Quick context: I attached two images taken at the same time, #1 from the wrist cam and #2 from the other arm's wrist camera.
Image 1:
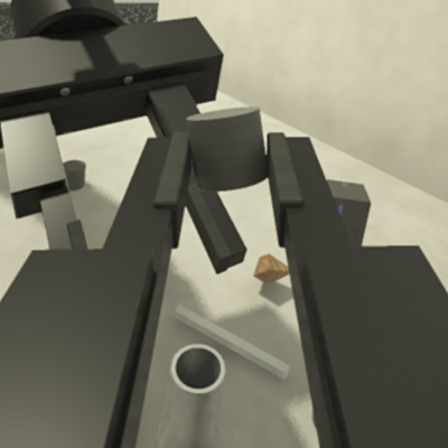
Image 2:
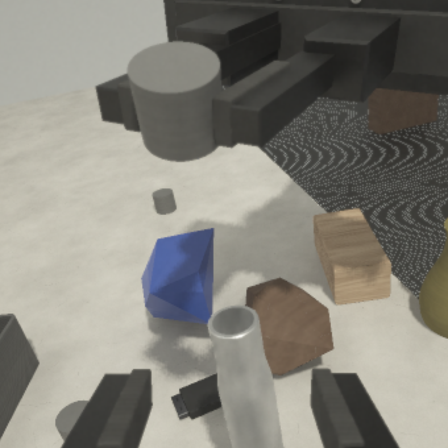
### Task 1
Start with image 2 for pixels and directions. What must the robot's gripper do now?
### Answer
Tilt the held cap's tail end 4 deg left and 21 deg away from the camera, pivoting on its bottom. Shift the held cap 3.5 mm right and 0.5 mm away from the camera. Then push it straight on.
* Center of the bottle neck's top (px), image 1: (198, 367)
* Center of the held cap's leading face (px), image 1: (232, 180)
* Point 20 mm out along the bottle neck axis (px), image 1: (205, 318)
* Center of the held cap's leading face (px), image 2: (183, 135)
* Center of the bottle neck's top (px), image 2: (233, 320)
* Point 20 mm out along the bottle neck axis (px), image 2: (224, 276)
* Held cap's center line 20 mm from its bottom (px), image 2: (174, 70)
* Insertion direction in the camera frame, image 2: [0.13, 0.82, 0.55]
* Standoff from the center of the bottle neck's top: 70.3 mm
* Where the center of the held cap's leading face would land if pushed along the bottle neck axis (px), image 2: (223, 323)
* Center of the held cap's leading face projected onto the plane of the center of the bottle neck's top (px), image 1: (206, 361)
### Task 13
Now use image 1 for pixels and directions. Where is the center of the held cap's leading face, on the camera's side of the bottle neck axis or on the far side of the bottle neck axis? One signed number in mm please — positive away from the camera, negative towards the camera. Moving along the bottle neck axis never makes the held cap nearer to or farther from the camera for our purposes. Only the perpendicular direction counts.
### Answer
+2.6
